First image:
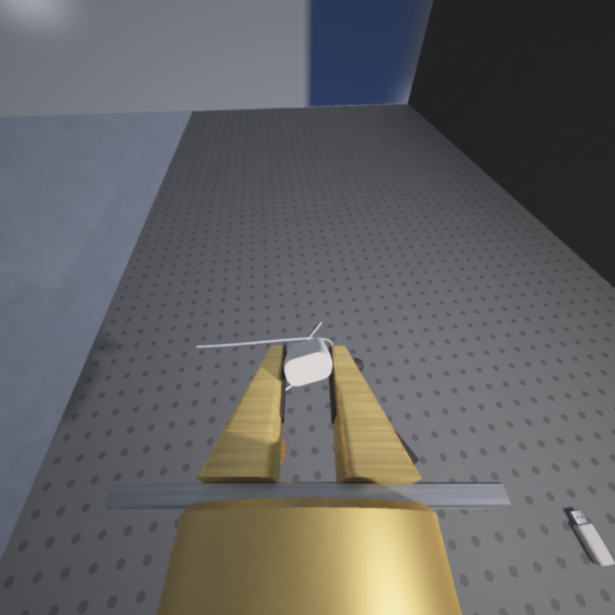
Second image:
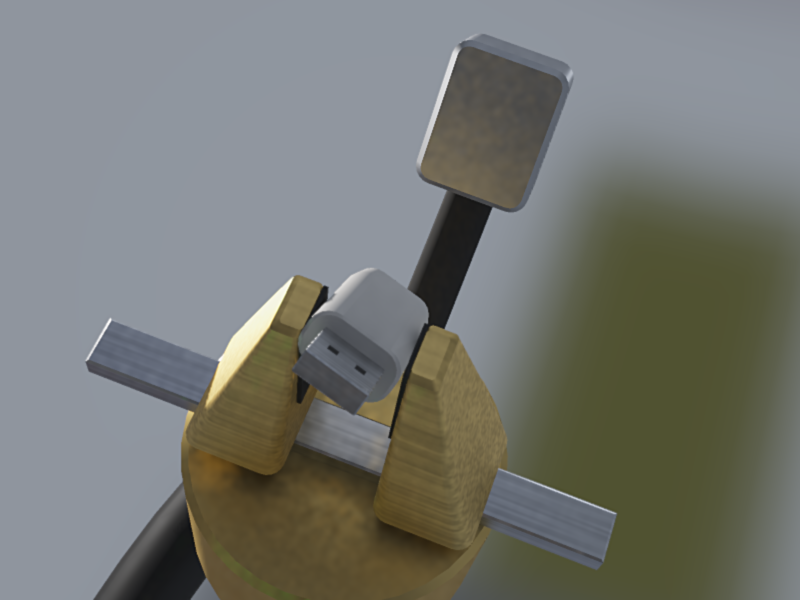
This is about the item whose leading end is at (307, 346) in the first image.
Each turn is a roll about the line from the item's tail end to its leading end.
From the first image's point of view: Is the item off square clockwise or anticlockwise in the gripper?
Anticlockwise
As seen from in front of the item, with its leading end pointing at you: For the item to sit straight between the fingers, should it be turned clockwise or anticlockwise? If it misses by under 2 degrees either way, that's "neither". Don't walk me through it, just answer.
Anticlockwise
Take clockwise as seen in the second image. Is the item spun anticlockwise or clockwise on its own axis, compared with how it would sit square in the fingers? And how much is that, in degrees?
Clockwise, 17 degrees
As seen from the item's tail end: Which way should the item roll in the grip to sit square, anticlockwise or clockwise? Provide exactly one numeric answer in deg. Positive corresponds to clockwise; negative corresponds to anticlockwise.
17
